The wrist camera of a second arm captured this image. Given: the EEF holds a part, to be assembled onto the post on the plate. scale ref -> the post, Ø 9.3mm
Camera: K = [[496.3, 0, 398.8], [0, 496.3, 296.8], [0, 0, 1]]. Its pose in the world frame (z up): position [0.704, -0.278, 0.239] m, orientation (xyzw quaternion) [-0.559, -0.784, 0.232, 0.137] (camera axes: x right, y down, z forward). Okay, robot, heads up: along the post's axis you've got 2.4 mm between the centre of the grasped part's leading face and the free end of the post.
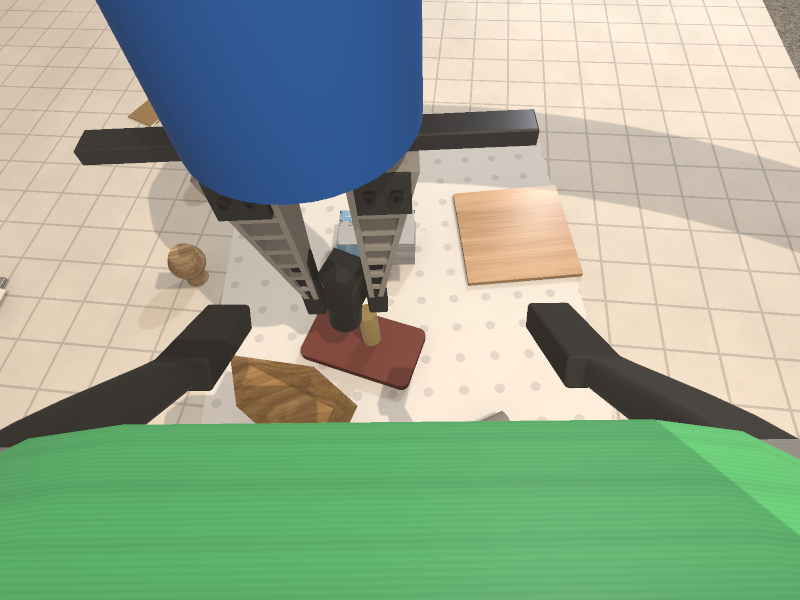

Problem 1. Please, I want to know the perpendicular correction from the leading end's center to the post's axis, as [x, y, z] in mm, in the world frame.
[-7.3, 7.6, 0.0]
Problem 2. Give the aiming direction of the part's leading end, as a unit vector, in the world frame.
[0.07, -0.10, -0.99]
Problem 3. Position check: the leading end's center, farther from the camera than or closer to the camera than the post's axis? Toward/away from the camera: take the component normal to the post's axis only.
closer
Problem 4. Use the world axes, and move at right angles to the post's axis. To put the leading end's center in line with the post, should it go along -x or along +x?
-x
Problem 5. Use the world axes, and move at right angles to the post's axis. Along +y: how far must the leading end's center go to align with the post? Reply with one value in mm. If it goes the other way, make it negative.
8
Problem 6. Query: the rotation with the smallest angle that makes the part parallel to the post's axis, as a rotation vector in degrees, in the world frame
[6, 4, 0]
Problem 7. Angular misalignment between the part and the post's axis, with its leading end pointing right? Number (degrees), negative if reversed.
-7
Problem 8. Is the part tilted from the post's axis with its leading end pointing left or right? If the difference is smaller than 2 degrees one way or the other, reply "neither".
left
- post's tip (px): [366, 312]
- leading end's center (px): [345, 318]
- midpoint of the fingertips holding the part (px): [348, 306]
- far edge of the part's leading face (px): [342, 304]
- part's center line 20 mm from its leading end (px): [344, 295]
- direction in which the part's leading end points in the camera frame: [-0.07, 0.54, 0.84]
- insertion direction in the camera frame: [0.05, 0.52, 0.85]
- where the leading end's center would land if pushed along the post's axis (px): [346, 320]
